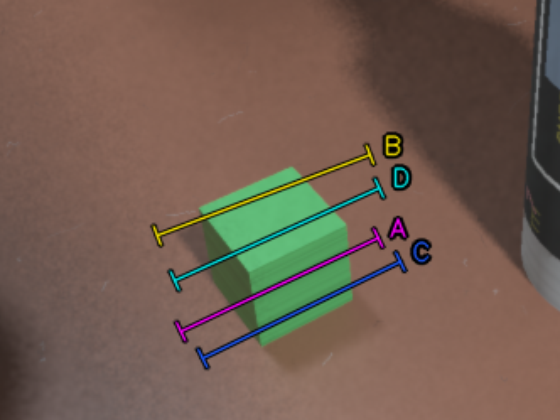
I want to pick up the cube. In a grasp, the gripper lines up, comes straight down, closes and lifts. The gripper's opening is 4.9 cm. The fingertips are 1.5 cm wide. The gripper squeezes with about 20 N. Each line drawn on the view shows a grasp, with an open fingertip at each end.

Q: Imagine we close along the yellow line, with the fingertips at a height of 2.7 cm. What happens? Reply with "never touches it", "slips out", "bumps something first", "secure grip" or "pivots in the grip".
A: never touches it
